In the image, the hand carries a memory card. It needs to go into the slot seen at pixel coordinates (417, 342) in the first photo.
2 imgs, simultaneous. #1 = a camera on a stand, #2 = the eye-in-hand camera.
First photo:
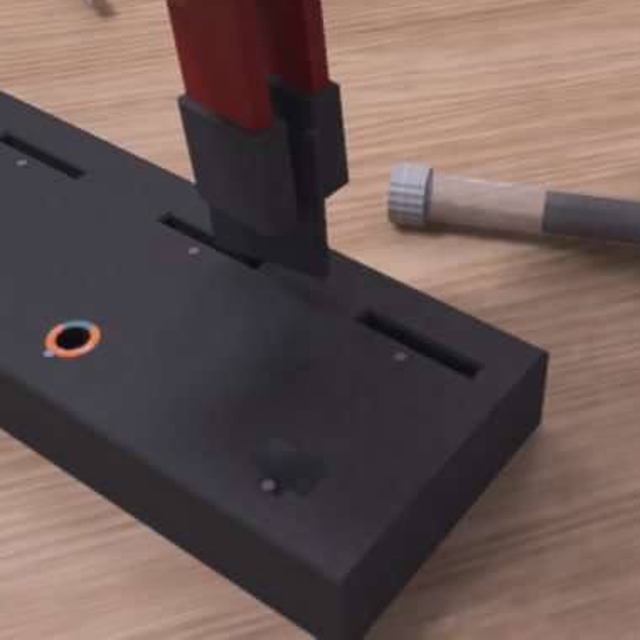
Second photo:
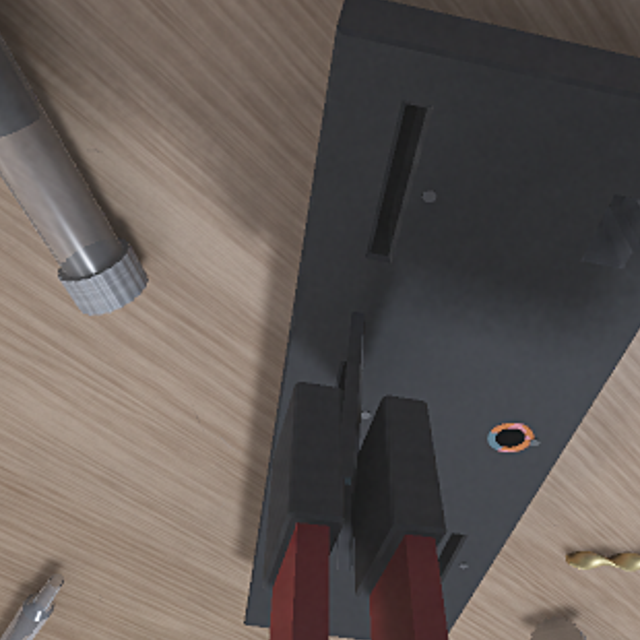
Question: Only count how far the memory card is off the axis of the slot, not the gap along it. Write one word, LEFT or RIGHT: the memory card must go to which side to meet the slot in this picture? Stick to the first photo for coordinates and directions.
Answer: RIGHT
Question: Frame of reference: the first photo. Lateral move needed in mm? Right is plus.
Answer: 26.0 mm
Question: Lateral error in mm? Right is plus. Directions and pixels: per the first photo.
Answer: -26.0 mm
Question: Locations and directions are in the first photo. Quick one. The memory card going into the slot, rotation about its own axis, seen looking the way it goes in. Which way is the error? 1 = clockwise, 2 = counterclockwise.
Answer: 2
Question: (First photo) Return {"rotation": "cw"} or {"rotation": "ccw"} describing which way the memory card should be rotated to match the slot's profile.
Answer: {"rotation": "cw"}
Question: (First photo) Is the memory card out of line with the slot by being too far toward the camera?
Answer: No
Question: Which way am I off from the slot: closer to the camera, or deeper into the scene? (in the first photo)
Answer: Deeper into the scene.
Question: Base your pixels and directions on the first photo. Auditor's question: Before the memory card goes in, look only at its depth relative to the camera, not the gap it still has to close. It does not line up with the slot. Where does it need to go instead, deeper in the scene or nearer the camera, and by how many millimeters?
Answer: Nearer the camera, 21.1 mm
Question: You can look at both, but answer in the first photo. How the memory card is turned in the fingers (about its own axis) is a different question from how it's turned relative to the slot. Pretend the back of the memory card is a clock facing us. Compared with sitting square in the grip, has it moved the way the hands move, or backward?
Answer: It has moved backward, 14°.
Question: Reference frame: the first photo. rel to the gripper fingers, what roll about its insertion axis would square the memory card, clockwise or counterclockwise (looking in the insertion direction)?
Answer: clockwise
